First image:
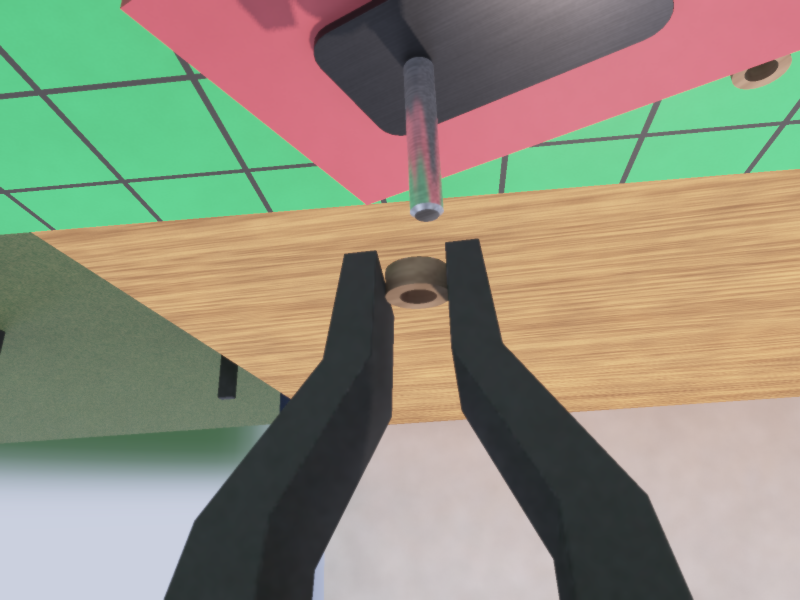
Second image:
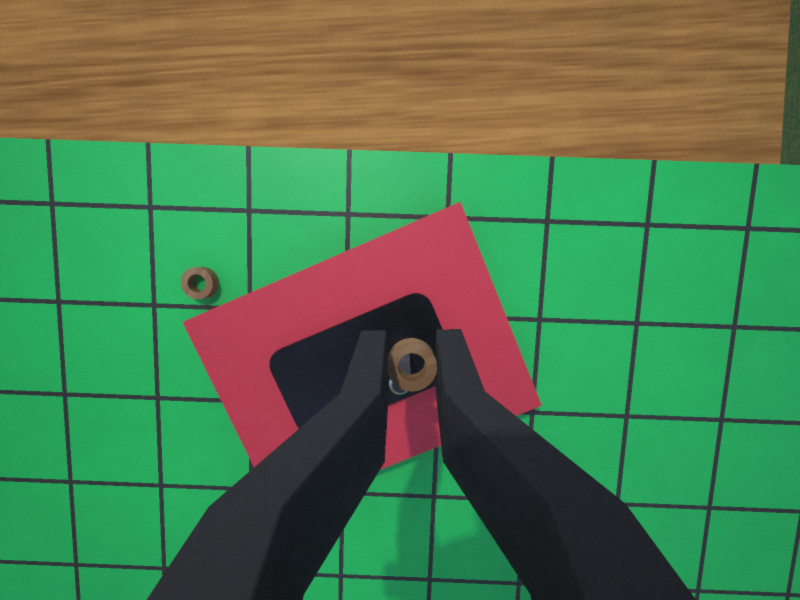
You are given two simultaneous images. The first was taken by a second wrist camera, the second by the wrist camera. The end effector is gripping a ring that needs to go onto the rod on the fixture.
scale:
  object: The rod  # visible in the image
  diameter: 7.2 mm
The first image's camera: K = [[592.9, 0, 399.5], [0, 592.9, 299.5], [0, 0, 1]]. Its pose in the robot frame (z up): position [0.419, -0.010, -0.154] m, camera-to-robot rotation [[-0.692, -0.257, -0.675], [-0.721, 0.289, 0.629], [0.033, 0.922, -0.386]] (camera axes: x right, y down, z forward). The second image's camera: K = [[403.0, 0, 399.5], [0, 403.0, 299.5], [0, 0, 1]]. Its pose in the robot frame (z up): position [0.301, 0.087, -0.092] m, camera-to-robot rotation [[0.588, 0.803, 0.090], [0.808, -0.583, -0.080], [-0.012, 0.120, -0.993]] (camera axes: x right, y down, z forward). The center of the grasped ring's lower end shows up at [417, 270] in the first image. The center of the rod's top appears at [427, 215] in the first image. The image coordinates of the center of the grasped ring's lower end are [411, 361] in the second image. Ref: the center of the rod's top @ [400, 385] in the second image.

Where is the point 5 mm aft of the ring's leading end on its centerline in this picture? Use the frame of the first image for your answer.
[418, 290]
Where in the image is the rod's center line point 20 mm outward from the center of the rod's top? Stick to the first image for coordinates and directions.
[432, 303]
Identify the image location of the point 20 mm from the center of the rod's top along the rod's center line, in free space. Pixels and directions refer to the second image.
[399, 409]
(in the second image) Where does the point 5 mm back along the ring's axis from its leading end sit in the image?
[411, 365]
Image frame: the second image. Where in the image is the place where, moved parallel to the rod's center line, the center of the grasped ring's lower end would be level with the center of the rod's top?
[410, 354]
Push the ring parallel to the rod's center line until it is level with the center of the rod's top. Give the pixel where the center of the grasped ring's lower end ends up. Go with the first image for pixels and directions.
[415, 239]
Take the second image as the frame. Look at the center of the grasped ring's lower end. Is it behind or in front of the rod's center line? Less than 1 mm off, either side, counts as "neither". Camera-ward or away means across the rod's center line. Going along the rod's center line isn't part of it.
in front
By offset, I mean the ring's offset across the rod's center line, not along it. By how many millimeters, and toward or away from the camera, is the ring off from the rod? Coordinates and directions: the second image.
10.1 mm toward the camera.
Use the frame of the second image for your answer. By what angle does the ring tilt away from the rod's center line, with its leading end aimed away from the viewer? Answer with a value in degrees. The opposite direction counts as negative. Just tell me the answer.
0
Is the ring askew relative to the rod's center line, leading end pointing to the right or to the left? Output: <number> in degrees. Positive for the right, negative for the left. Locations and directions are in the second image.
-1
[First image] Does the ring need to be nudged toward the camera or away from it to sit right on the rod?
Toward it
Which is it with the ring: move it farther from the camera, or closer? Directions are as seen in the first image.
Move it closer to the camera, 10.3 mm.
